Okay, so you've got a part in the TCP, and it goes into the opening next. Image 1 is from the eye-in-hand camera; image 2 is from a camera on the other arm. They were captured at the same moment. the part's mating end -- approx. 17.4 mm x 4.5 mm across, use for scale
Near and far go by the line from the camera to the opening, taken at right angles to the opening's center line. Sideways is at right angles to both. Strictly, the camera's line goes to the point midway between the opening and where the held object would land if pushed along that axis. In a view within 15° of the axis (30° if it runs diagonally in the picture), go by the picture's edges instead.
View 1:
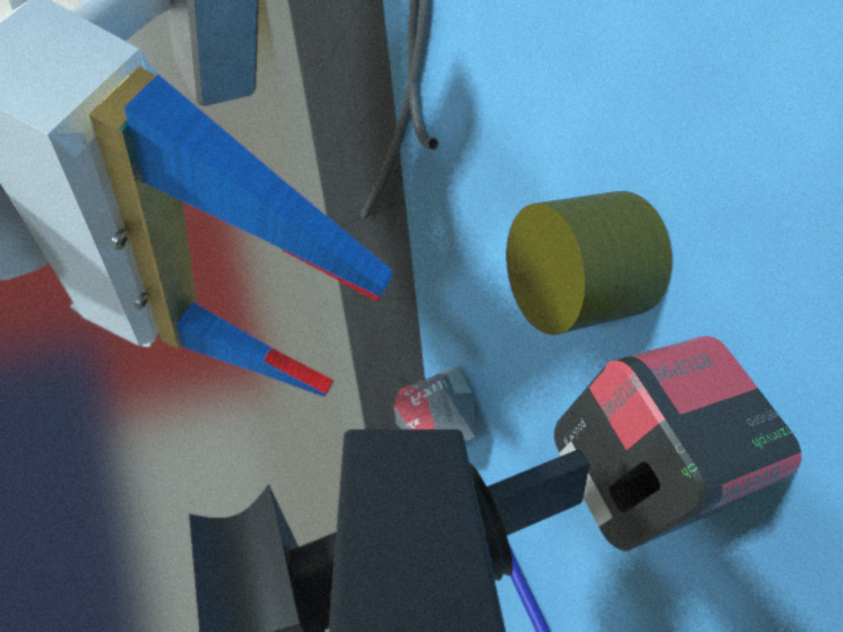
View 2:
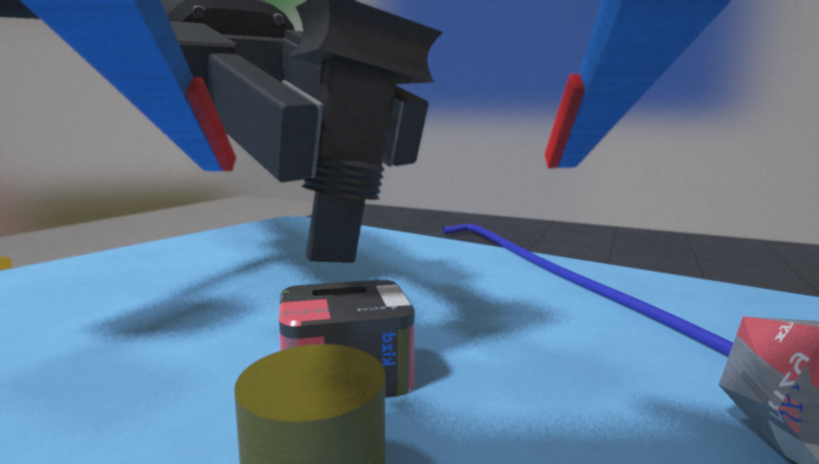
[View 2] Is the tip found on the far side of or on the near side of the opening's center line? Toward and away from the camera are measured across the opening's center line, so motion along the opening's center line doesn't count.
Near side
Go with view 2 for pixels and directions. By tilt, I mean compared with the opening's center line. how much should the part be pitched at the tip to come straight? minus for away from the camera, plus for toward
-2°
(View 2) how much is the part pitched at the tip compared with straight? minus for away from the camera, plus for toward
+2°
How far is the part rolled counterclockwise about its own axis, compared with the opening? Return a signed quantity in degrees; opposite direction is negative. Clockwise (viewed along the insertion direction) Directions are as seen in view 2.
17
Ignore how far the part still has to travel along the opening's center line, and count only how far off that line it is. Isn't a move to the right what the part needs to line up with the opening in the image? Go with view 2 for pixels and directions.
Yes
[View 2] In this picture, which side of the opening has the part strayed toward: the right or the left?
It has strayed toward the left.
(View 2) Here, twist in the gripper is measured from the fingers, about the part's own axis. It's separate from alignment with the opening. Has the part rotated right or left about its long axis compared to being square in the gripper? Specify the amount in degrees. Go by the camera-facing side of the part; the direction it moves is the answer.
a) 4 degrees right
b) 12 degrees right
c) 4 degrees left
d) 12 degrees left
d
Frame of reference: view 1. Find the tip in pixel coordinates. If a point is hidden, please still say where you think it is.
(580, 476)
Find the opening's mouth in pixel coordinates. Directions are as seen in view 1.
(632, 488)
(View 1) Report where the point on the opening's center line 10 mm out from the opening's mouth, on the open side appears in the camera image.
(598, 501)
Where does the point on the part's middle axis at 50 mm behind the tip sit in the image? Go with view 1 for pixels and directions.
(372, 564)
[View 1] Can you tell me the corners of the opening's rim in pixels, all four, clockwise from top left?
(606, 488), (645, 458), (663, 487), (621, 515)
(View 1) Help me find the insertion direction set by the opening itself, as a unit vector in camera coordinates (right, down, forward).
[0.91, -0.19, 0.36]
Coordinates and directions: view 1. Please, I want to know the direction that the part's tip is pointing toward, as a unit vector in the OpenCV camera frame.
[0.93, -0.30, 0.22]
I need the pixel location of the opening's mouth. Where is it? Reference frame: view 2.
(339, 291)
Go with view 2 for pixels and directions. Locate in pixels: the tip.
(330, 260)
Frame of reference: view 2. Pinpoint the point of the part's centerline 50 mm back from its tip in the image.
(353, 113)
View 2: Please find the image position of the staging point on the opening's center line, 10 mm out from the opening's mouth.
(339, 264)
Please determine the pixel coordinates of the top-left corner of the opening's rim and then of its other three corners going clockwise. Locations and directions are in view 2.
(311, 289), (365, 286), (368, 292), (312, 296)
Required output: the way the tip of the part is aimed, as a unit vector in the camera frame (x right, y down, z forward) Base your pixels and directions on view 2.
[-0.18, 0.97, 0.16]
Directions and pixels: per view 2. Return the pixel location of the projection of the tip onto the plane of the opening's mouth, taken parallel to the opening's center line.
(331, 297)
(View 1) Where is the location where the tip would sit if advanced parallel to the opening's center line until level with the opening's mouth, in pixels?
(626, 460)
